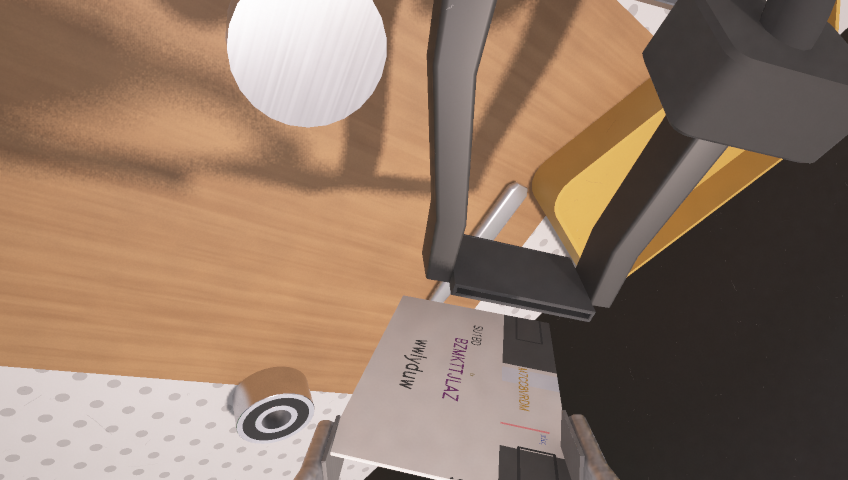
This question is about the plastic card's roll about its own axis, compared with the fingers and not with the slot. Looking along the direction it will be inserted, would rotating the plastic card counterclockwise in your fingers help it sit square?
Yes
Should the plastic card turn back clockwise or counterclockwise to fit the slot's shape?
clockwise
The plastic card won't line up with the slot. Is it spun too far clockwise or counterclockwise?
It's spun 10° too far counterclockwise.
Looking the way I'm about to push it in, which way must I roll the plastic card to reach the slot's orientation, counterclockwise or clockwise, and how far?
Clockwise, 10°.
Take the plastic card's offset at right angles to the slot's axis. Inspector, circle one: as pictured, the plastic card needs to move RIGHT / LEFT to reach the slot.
Right
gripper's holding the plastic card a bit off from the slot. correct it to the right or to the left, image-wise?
to the right
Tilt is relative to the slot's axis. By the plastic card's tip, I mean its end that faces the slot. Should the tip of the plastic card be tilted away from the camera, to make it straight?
No
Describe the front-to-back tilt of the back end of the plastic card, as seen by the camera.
Leaning toward the camera
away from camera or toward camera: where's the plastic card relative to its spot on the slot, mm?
toward camera, 10.6 mm
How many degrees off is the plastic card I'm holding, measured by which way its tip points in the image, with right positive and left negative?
7°
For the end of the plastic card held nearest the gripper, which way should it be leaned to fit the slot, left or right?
right
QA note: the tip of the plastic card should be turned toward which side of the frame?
Left
